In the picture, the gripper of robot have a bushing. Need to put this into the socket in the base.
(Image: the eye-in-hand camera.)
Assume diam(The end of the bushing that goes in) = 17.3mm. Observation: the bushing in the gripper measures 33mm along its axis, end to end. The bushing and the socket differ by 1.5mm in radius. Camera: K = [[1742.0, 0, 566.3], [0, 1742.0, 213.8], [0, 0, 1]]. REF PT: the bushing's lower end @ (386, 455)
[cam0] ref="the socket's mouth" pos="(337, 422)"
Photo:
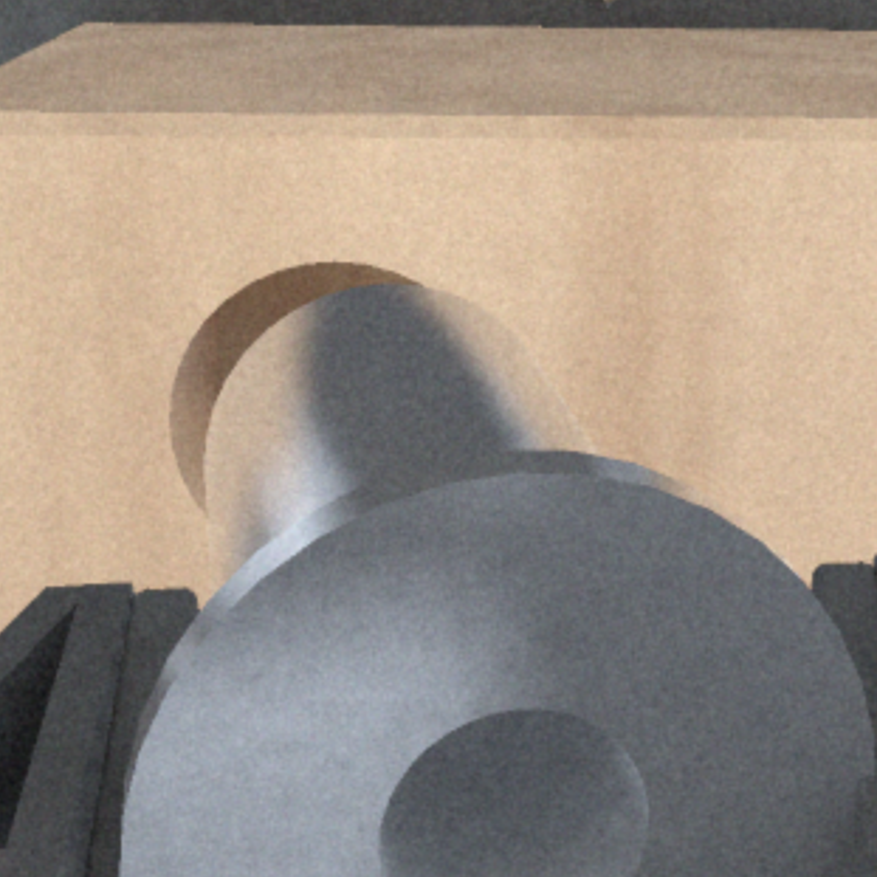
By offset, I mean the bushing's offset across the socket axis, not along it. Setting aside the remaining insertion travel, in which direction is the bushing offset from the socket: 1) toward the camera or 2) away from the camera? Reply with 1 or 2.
1
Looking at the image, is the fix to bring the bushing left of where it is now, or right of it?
The fix is to bring it left.
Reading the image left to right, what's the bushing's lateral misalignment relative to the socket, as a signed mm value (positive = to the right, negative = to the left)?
+3 mm
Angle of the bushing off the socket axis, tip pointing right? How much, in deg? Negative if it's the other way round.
-10
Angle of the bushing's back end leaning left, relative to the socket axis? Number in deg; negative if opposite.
-10
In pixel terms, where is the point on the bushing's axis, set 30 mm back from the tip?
(496, 778)
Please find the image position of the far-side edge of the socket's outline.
(307, 574)
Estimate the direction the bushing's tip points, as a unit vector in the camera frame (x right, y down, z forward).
[-0.22, -0.22, 0.95]
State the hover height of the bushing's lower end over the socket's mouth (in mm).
21 mm
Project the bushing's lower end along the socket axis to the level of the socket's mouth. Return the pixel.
(405, 331)
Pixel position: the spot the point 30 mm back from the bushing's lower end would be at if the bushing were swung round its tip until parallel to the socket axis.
(334, 789)
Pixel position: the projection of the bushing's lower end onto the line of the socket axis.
(302, 566)
